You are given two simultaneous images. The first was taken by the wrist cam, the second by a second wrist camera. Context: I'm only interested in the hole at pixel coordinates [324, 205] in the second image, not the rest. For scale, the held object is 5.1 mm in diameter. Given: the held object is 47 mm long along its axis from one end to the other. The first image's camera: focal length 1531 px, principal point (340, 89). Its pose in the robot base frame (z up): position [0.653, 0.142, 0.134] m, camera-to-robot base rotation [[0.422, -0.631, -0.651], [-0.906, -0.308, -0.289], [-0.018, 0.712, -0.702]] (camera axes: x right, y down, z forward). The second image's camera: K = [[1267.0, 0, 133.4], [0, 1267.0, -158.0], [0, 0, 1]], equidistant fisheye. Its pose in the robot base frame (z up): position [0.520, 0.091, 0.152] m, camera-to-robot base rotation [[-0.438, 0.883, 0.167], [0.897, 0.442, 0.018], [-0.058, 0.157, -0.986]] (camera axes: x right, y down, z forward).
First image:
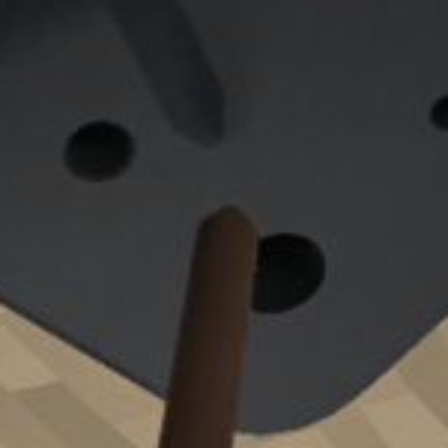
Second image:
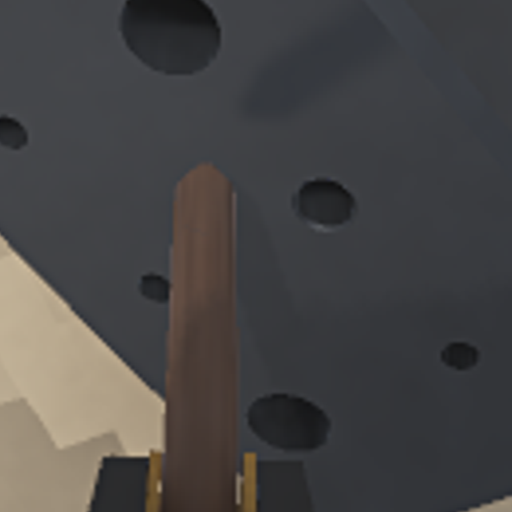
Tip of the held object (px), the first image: (230, 215)
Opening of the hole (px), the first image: (99, 151)
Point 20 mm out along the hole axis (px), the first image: (133, 301)
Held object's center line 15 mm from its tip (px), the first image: (213, 330)
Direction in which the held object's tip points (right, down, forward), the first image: [0.02, -0.50, 0.87]
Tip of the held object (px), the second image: (205, 171)
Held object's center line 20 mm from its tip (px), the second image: (202, 343)
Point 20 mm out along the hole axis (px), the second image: (269, 361)
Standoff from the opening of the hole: 4.6 mm
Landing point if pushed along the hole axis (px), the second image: (220, 141)
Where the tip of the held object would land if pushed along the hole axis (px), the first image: (220, 184)
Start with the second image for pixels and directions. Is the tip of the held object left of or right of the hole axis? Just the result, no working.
Left
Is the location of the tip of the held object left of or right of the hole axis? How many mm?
10.8 mm left
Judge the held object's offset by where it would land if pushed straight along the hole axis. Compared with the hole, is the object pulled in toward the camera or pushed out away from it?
Pulled in
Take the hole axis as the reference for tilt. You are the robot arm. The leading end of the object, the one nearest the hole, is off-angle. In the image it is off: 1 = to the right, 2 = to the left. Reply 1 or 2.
2
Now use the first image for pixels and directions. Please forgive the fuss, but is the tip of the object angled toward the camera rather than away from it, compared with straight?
No
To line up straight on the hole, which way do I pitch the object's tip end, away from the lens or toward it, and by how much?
Toward the lens, 4°
